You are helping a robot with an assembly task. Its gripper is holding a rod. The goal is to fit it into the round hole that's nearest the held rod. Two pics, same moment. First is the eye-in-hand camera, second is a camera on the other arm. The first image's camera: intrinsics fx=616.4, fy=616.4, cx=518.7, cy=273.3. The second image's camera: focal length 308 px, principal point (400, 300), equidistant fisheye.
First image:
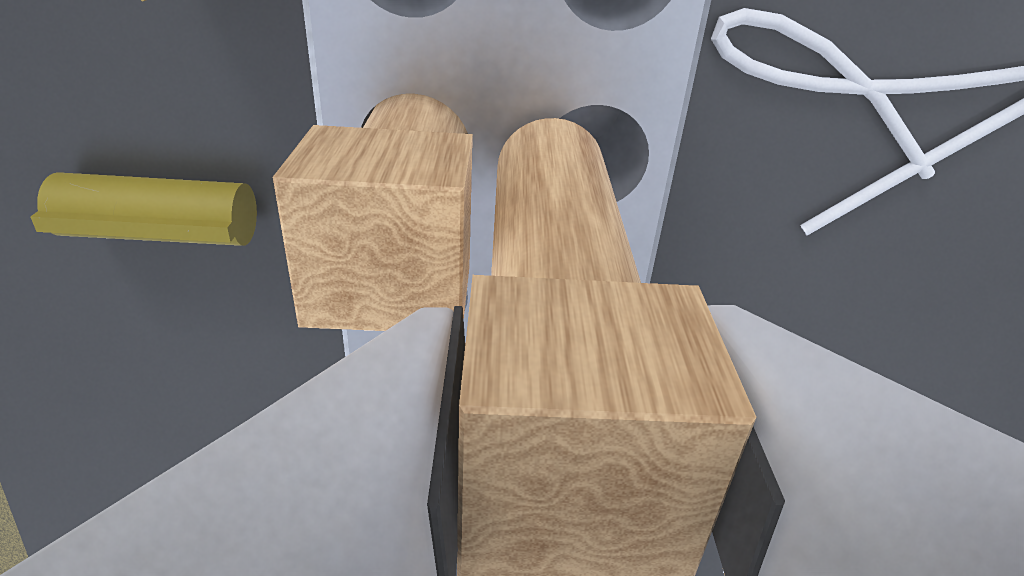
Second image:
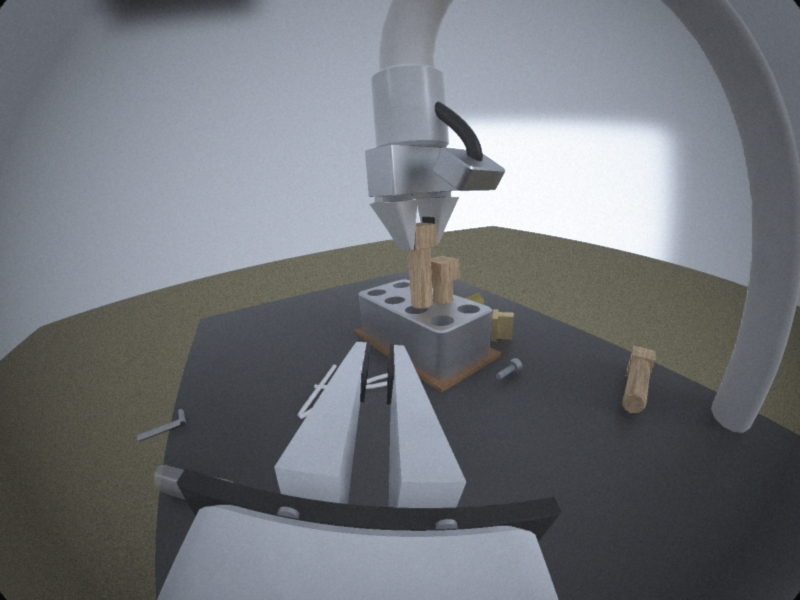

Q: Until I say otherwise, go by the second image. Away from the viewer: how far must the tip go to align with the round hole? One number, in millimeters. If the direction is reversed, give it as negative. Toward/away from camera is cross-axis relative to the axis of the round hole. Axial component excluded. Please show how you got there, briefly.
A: The second image: tip at (421, 305), round hole at (416, 309)
The first image: tip at (549, 166), round hole at (593, 159)
Let g be the gap along the axis, d the offset away from the second image's camera, and s the offset to the right in the second image
s ≈ 6.5 mm
In the second image it looks 3.9 mm out along the axis: 0.92 g + 0.39 d = 3.9
In the first image it looks -9.6 mm across the axis (right is positive): -0.86 d - 0.5 s = -9.6
Solving: g = 1.1 mm, d = 7.4 mm
Final answer: -7.4

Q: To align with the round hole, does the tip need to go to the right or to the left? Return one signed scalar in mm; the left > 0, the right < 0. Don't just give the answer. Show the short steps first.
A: Tip at (421, 305), round hole at (416, 309)
Gap along the axis ≈ 1.1 mm
Pushed straight in, it lands at (422, 306)
Its miss has a component of 6.0 px to the right
Scale that way ≈ 0.93 px/mm
Offset = 6.0 / 0.93 = 6.5 mm
Final answer: 6.5
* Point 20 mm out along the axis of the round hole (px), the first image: (604, 199)
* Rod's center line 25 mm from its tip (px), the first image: (556, 219)
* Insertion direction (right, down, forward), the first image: [-0.01, -0.55, 0.83]
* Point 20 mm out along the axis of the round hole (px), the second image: (415, 291)
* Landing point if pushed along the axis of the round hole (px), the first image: (549, 164)
